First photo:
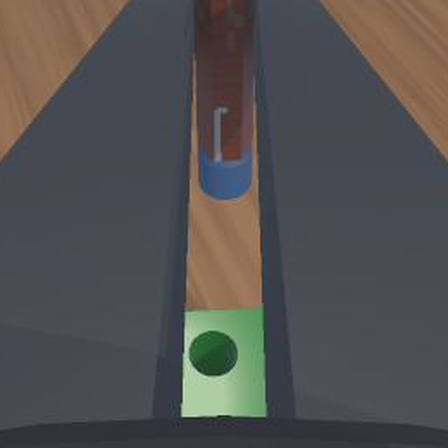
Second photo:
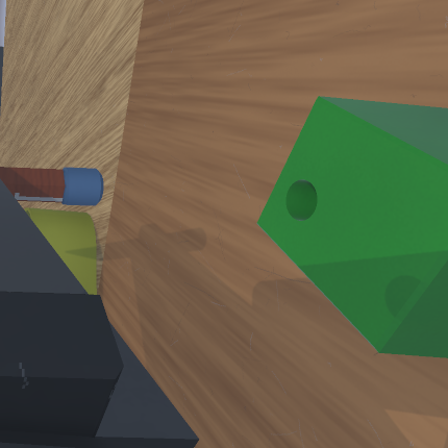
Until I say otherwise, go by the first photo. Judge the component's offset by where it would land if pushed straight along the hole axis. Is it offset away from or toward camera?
Toward

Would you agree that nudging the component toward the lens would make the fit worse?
Yes

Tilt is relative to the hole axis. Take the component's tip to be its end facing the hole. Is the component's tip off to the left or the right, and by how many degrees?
The right, 2°

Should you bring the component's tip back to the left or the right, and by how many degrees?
The left, 2°

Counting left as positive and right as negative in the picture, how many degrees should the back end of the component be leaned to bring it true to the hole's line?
-2°
